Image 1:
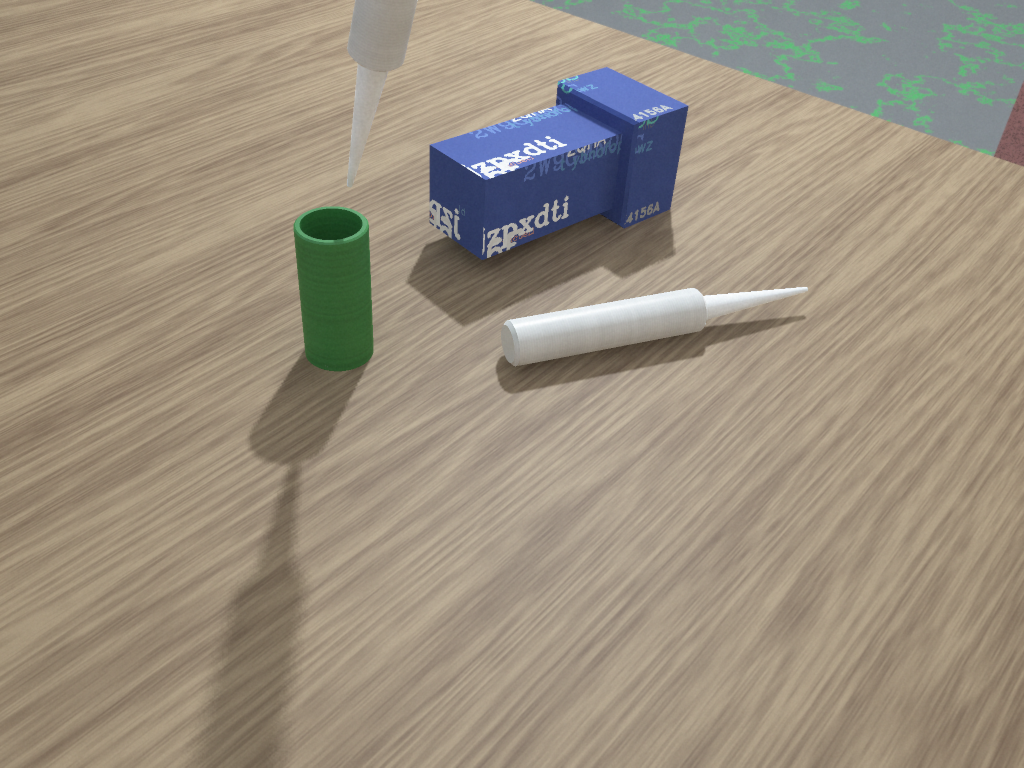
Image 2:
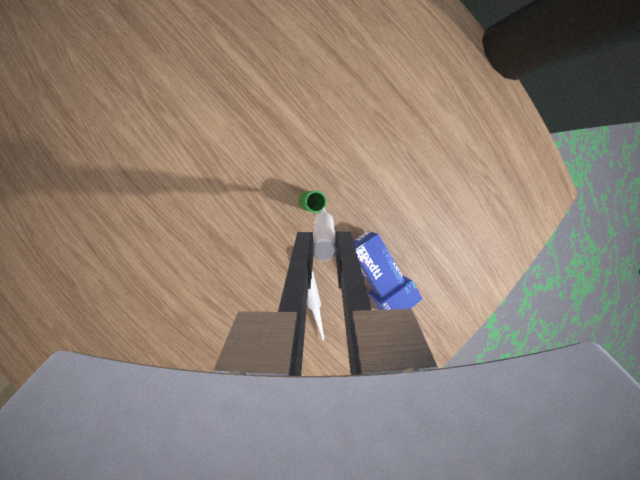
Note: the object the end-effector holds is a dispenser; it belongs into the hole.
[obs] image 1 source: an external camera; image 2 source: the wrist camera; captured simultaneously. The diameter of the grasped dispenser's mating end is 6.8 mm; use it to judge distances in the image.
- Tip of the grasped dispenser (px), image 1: [349, 185]
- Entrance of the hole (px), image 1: [331, 223]
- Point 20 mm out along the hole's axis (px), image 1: [325, 143]
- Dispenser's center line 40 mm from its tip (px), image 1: [380, 32]
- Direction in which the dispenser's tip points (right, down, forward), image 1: [-0.27, 0.62, 0.74]
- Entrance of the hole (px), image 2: [316, 201]
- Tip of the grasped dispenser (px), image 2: [323, 208]
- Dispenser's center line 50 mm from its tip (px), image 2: [324, 227]
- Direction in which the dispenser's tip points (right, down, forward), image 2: [0.00, -0.31, 0.95]
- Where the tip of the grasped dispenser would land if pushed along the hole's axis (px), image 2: [321, 207]
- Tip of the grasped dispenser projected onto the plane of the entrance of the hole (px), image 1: [351, 213]
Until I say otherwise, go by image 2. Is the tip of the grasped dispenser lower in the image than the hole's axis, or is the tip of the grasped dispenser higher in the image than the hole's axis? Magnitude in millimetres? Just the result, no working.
Lower, 4.6 mm
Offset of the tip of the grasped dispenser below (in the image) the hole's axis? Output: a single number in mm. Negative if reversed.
4.6
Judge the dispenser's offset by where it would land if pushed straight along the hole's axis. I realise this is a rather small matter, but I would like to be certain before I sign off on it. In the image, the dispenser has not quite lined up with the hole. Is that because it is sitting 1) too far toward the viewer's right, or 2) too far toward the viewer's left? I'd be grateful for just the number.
1
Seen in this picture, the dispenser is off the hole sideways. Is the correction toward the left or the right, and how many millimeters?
Toward the left, 4.5 mm
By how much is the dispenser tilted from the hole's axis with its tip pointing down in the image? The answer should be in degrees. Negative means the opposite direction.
-11.1
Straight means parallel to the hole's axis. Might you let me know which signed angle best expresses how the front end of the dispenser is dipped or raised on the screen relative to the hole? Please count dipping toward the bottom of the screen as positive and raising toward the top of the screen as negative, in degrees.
-11.1°
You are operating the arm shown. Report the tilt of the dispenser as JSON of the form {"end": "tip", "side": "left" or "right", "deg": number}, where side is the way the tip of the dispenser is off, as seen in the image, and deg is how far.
{"end": "tip", "side": "right", "deg": 11.9}
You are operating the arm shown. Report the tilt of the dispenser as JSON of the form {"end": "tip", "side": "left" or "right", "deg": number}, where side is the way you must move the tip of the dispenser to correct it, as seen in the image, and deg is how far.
{"end": "tip", "side": "left", "deg": 11.9}
